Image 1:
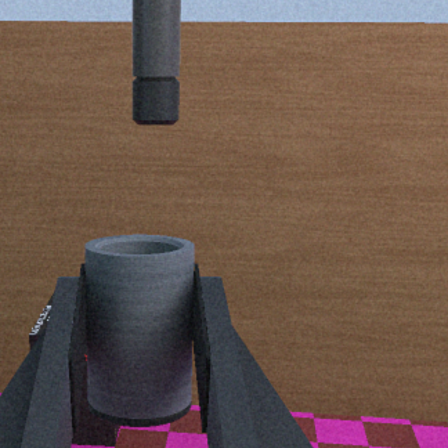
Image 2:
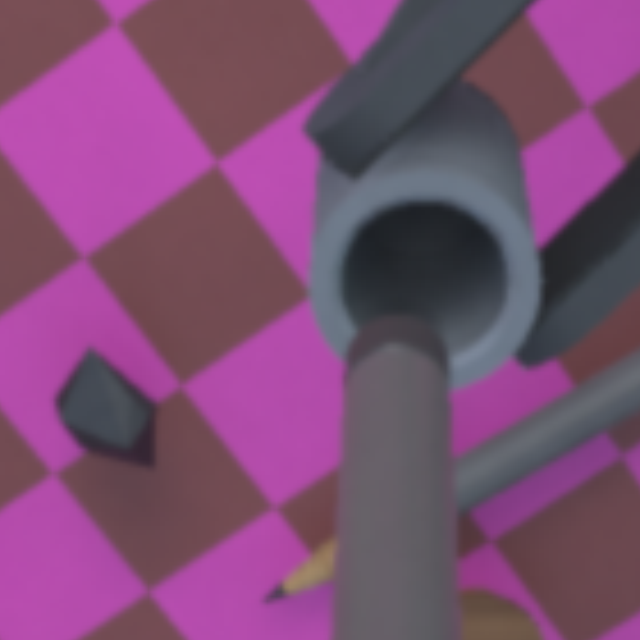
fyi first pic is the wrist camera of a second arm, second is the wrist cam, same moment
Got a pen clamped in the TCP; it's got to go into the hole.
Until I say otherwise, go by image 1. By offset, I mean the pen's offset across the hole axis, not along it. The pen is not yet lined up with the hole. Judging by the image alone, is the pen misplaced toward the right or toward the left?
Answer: Toward the right

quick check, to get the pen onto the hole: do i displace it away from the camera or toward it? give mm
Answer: toward the camera, 0.9 mm

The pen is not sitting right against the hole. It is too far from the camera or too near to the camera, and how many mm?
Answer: Too far from the camera, by 0.9 mm.
